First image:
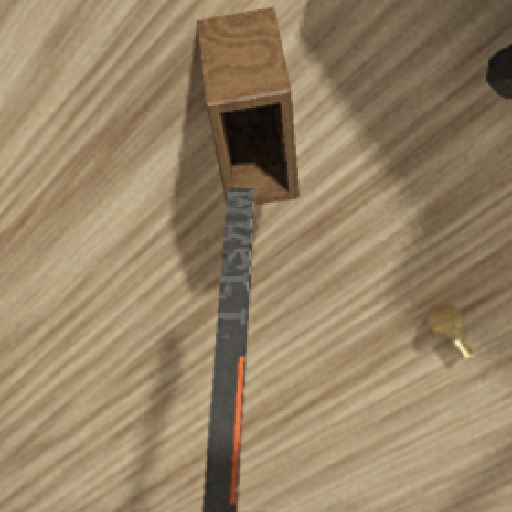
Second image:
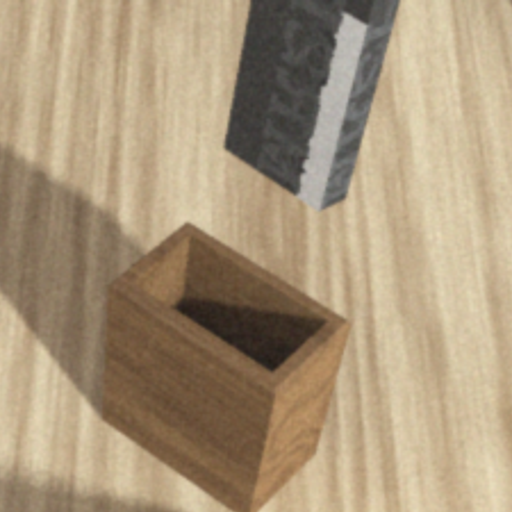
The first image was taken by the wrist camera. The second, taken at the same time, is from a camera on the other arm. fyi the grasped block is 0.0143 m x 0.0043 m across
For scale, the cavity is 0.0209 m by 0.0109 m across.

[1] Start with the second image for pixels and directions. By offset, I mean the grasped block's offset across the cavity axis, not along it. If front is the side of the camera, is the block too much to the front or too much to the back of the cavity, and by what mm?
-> Too much to the back, 3.2 mm.

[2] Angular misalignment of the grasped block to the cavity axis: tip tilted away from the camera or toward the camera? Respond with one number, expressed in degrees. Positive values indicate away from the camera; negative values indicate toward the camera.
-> -9

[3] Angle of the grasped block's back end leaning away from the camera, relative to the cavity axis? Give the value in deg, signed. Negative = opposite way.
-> 9

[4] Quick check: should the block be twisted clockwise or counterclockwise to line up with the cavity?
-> counterclockwise

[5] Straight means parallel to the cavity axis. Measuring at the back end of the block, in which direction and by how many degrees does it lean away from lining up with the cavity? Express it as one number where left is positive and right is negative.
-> -2°

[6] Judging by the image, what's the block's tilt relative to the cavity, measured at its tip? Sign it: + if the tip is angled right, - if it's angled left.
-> -2°
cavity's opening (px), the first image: (256, 155)
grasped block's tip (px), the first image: (240, 217)
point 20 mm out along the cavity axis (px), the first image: (268, 231)
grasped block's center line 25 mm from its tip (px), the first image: (232, 335)
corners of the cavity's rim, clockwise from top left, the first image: (219, 112), (280, 102), (289, 193), (235, 202)
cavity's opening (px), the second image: (229, 301)
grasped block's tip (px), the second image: (283, 173)
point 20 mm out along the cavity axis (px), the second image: (251, 166)
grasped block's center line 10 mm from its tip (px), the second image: (303, 88)
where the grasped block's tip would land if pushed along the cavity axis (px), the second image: (262, 287)
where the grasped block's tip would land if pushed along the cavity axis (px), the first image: (232, 153)

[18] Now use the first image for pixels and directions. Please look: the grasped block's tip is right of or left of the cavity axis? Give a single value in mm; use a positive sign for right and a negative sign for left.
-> -4.5

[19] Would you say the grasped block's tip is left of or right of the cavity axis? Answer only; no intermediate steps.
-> left
